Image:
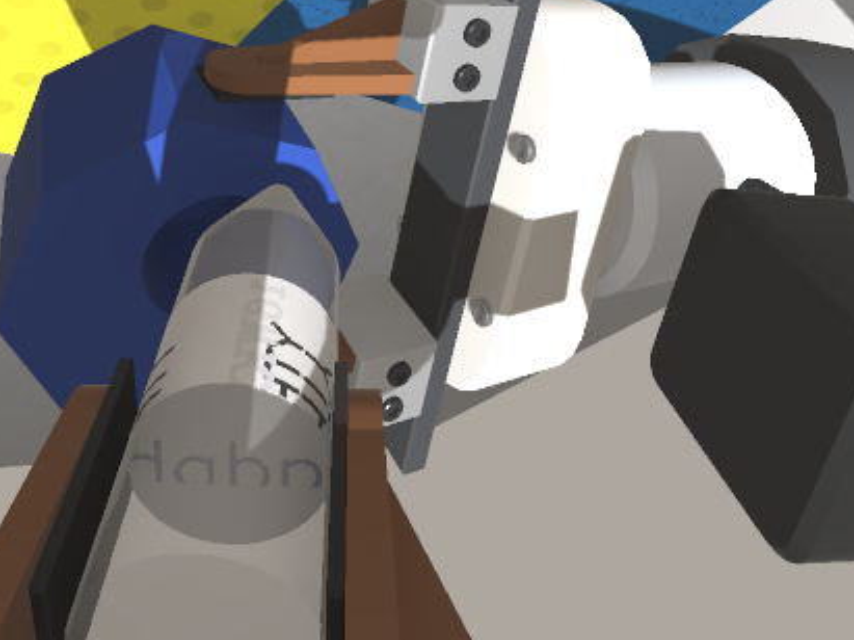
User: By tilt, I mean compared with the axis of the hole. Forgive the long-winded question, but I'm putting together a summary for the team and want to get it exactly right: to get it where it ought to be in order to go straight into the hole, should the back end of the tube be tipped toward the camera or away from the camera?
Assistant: Away
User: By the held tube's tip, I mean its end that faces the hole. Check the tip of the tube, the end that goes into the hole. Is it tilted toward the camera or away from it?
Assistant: Away from it
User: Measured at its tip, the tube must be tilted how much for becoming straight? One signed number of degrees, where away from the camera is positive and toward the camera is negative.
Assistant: -9°
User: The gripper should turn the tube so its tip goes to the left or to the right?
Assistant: So the tip goes to the left.
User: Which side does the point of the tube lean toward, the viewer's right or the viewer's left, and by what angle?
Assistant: The viewer's right, 20°
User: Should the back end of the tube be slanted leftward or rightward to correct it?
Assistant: It should be slanted rightward.
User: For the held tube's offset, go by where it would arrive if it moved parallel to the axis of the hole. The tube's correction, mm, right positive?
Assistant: -11 mm
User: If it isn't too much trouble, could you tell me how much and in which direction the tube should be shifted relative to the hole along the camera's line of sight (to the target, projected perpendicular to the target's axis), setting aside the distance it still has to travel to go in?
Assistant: 7 mm away from the camera
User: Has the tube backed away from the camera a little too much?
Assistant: No
